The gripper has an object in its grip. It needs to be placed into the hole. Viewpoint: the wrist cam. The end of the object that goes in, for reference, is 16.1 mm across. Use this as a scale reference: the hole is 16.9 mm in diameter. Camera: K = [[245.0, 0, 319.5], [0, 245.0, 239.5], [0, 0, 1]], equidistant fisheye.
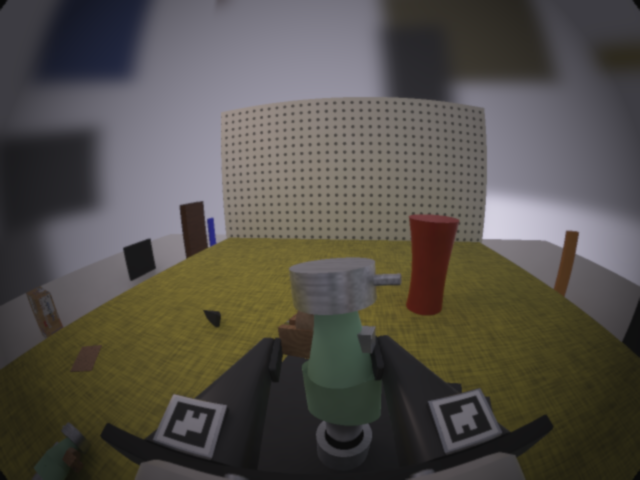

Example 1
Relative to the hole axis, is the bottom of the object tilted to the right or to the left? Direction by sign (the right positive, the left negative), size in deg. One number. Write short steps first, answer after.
Bottom at [344, 432]
50 mm back along its center line: [338, 340]
If it were straight, that would be at [350, 353]
The difference has a component of 14.1 px to the left
At about 2.92 px/mm, that's 14.1 / 2.92 = 4.8 mm
Its top leans asin(4.8 / 50) = 6° that way, so its bottom points to the right
Answer: 6
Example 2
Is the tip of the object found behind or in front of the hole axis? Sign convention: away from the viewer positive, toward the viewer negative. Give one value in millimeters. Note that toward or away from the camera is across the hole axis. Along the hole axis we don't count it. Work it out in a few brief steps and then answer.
Bottom at [344, 432], hole at [344, 434]
Gap along the axis ≈ 1.4 mm
Pushed straight in, it lands at [344, 433]
Its miss has a component of 0.6 px away from the viewer
Scale that way ≈ 1.72 px/mm
Offset = 0.6 / 1.72 = 0.3 mm
Answer: 0.3
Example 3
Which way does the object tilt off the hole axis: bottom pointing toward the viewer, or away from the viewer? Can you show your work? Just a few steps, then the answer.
Bottom at [344, 432]
50 mm back along its center line: [338, 340]
If it were straight, that would be at [350, 353]
The difference has a component of 15.5 px away from the viewer
At about 1.78 px/mm, that's 15.5 / 1.78 = 8.7 mm
Its top leans asin(8.7 / 50) = 10° that way, so its bottom points toward the viewer
Answer: toward
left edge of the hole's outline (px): [325, 432]
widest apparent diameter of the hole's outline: 37 px
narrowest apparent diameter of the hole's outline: 29 px
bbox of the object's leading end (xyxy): [330, 422, 358, 441]
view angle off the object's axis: 42°
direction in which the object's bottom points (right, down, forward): [0.09, 0.99, 0.05]
